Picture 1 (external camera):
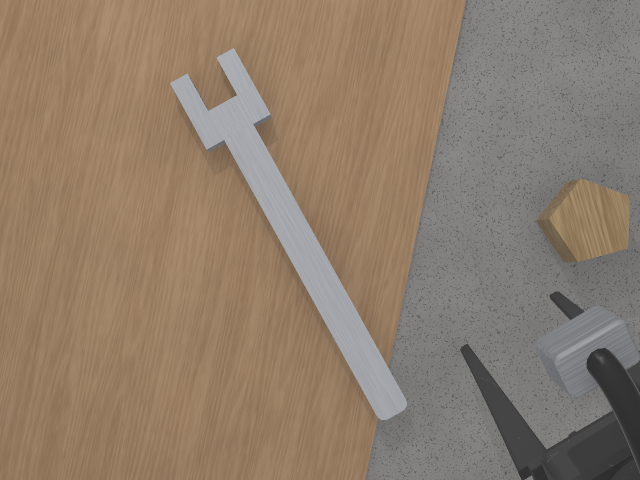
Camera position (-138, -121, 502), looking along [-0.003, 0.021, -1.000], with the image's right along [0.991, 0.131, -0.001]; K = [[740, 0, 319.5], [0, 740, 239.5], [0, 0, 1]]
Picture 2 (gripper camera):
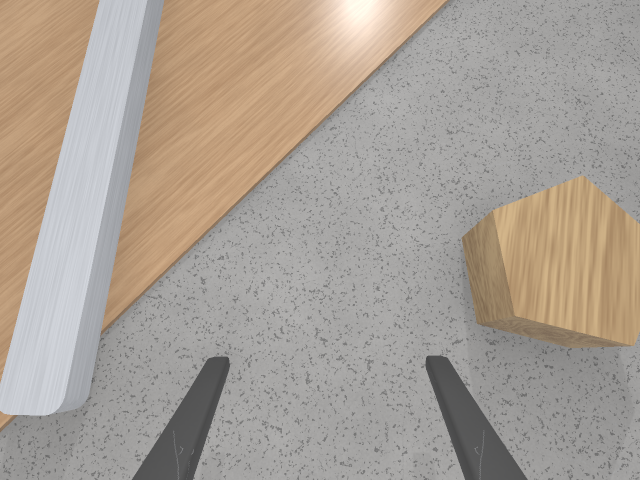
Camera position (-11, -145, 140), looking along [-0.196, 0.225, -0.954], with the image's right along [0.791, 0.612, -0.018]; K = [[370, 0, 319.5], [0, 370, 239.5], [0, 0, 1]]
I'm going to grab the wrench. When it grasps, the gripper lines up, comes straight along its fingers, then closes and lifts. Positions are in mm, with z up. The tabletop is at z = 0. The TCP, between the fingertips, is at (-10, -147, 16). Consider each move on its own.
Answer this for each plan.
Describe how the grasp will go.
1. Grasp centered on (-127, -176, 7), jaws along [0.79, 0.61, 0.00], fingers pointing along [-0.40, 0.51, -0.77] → It swings in the fingers, since they grip too far from its center of mass.
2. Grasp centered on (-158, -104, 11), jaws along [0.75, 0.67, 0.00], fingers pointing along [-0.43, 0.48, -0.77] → It's held firmly, and lifts cleanly.
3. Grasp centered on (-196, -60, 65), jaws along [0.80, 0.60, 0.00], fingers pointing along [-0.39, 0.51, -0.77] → The fingers miss it, and close on air.
